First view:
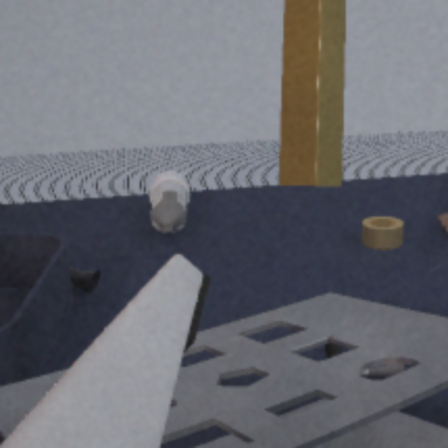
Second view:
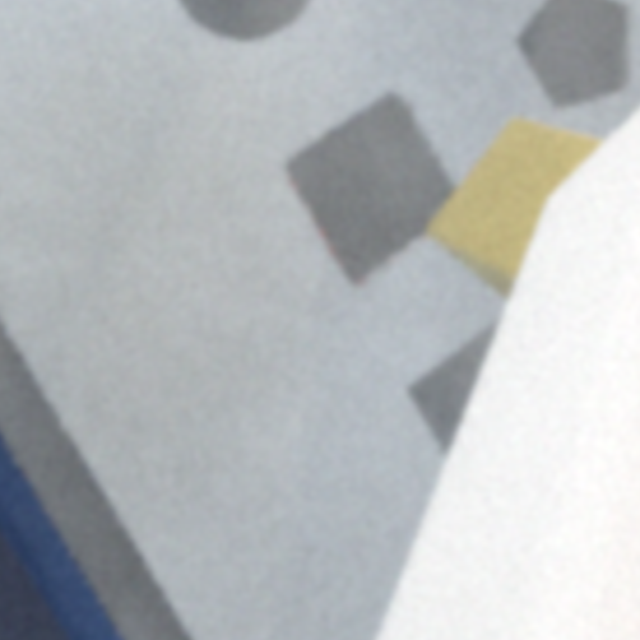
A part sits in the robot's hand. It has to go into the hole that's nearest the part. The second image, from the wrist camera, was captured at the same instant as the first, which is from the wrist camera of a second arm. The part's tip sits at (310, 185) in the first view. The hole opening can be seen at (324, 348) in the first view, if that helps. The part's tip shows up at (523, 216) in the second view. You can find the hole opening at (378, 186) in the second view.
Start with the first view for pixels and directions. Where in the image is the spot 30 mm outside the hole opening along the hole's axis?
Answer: (309, 231)

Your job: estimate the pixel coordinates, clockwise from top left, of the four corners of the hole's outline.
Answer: (288, 350), (329, 336), (361, 345), (319, 361)

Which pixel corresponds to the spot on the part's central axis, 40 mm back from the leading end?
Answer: (314, 25)

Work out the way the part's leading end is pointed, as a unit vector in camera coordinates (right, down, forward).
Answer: [-0.02, 1.00, -0.01]

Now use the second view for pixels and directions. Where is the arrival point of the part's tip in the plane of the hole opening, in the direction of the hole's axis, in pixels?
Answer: (360, 225)

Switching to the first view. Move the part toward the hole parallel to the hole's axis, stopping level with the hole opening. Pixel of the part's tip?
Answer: (330, 343)

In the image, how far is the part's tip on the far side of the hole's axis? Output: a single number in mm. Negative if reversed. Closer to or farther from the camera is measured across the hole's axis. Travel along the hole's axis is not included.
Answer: 3.6

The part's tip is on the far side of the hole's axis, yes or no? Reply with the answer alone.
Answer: yes

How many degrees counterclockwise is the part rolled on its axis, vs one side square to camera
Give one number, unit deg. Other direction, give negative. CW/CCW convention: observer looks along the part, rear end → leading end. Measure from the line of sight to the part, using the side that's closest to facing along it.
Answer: -35

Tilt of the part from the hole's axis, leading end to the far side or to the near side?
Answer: near side

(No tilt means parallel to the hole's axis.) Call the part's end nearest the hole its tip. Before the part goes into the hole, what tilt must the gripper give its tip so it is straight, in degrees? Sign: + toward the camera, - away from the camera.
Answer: -7°

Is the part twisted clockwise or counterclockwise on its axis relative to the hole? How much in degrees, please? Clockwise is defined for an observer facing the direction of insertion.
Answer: counterclockwise, 20°

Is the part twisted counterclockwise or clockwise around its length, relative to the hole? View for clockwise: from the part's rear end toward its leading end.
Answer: counterclockwise

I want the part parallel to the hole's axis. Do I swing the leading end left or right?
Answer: right

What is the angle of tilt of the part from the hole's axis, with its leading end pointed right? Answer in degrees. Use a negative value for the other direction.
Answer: -8
